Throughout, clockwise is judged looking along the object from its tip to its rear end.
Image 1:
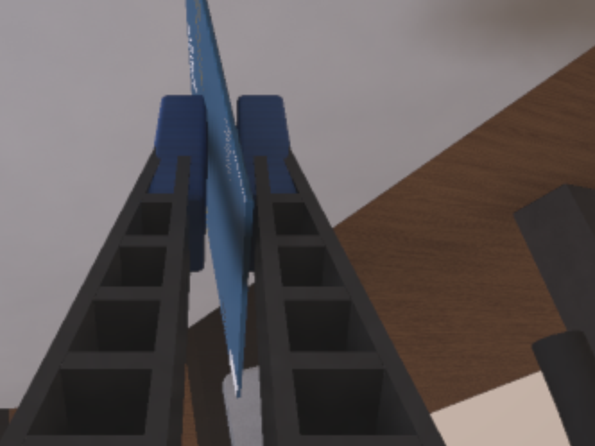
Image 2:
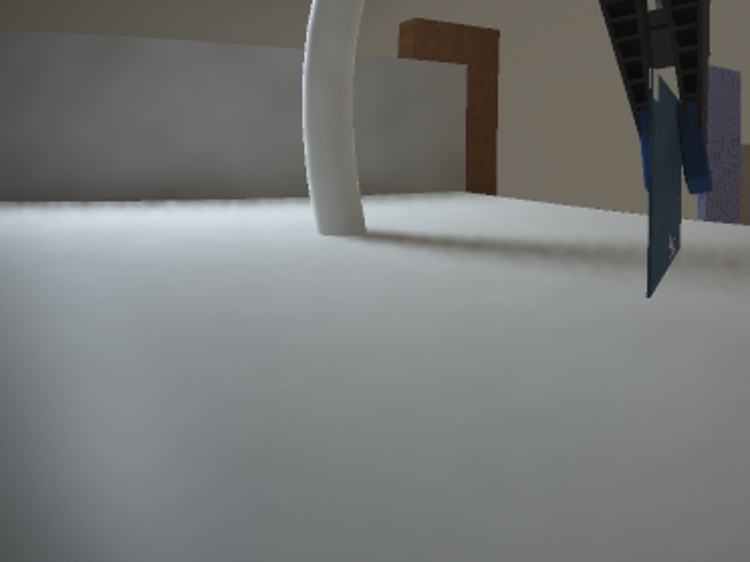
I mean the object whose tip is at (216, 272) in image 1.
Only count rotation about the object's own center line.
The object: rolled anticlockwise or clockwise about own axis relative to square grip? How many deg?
10 degrees clockwise
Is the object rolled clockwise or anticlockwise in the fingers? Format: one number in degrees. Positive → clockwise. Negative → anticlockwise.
10
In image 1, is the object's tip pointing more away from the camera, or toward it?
Away
